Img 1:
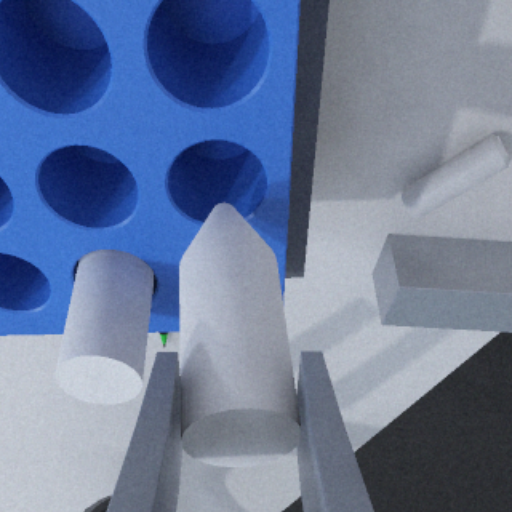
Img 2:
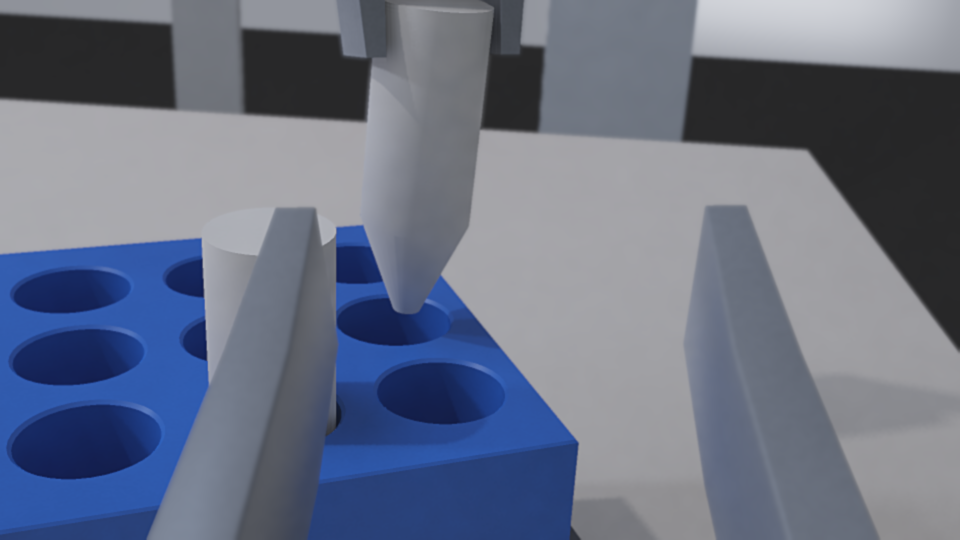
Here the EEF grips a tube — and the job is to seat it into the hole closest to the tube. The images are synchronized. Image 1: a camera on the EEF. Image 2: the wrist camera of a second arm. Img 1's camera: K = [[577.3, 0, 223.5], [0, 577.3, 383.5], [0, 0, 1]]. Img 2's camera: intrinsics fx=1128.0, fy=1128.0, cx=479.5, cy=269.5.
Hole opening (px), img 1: [217, 186]
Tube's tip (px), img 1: [223, 212]
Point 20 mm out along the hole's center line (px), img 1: [216, 235]
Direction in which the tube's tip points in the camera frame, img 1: [-0.05, -0.83, 0.56]
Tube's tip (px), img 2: [406, 308]
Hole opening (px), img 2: [393, 318]
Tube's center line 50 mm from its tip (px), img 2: [425, 106]
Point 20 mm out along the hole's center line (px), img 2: [395, 243]
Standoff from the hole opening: 4.8 mm
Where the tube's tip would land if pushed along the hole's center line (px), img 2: [405, 326]
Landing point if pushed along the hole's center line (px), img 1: [224, 201]
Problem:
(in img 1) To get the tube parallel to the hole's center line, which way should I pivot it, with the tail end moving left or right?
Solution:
Left
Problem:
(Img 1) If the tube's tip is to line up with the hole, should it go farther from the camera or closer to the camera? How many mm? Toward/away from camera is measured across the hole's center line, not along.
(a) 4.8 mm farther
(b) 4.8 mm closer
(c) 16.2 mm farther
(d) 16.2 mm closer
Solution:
b
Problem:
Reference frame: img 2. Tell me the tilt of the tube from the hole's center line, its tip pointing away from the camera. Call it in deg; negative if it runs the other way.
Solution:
-1
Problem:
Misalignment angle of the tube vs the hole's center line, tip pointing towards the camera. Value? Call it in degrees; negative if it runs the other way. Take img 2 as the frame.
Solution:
1
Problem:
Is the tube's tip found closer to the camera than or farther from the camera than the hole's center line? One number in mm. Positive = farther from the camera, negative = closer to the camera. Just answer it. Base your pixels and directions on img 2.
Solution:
-4.2
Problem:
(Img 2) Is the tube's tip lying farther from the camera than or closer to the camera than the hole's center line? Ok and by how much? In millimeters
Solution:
Closer, 4.2 mm
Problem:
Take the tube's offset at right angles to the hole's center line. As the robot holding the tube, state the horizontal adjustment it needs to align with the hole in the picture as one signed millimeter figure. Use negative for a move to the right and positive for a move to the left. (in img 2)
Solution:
+3.0 mm
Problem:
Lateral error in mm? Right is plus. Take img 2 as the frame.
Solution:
3.0 mm
